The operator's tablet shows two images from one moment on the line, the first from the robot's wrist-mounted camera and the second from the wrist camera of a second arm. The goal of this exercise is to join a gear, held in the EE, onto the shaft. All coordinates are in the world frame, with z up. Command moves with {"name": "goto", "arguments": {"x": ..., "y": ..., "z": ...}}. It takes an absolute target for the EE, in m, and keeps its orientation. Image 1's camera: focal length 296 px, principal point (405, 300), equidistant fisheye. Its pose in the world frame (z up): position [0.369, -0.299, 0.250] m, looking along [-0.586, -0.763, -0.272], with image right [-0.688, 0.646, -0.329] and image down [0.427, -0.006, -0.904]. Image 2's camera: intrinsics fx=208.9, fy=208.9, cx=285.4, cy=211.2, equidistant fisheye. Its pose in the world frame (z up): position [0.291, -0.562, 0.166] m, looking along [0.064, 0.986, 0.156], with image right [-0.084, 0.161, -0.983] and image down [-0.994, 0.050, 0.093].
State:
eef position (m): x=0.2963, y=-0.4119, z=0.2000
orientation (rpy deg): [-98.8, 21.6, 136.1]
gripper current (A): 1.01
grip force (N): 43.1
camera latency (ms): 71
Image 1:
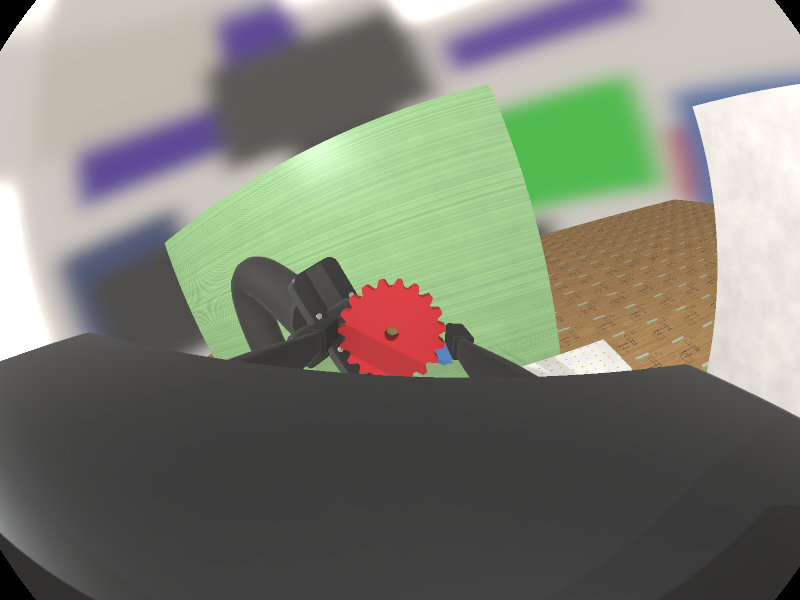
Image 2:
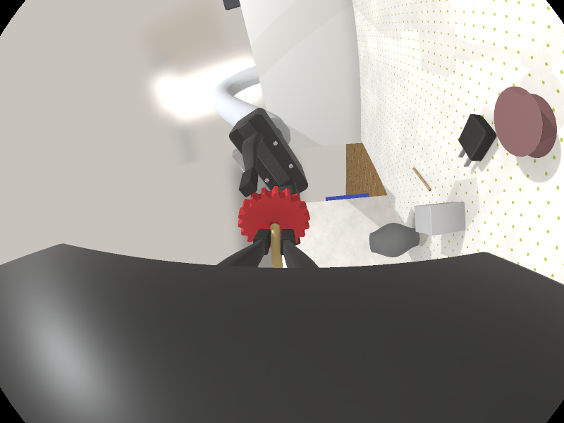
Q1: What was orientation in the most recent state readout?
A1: [-98.8, 21.6, 136.1]
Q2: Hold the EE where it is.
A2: {"name": "goto", "arguments": {"x": 0.2963, "y": -0.4119, "z": 0.2000}}
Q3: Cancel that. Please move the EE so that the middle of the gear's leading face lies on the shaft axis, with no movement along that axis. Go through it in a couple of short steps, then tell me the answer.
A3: Now at x=0.2963, y=-0.4119, z=0.2000
Move by x=0.0003, y=-0.0001, z=-0.0005
x: 0.2963 + 0.0003 = 0.2966
y: -0.4119 - 0.0001 = -0.4120
z: 0.2000 - 0.0005 = 0.1995
Final answer: {"name": "goto", "arguments": {"x": 0.2966, "y": -0.4120, "z": 0.1995}}
